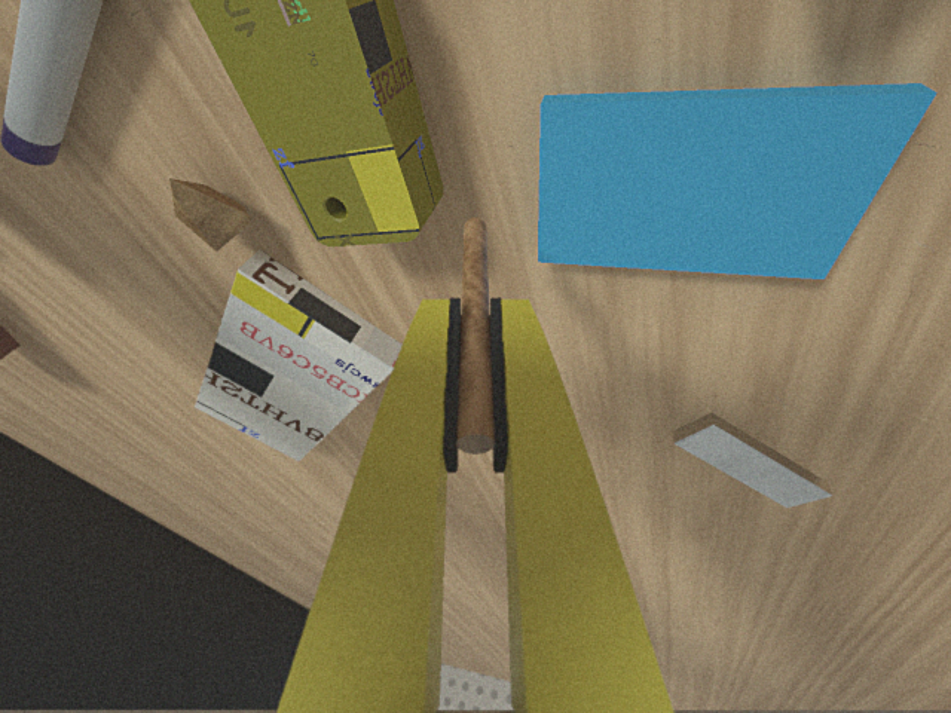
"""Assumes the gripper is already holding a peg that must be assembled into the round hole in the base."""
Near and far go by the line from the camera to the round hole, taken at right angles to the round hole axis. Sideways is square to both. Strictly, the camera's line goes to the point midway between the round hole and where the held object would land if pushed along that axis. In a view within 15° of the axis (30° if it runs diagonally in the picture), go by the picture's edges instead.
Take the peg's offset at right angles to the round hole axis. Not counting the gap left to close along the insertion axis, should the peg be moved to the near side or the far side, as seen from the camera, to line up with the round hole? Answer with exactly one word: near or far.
far
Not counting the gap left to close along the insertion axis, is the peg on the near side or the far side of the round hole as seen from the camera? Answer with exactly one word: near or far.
near
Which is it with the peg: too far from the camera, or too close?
Too close to the camera, 26 mm.
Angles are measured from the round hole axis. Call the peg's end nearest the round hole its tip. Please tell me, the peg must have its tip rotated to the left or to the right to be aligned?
To the right.
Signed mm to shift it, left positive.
29 mm
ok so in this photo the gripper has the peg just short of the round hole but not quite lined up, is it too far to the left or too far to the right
too far to the right
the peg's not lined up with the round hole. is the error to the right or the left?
to the right
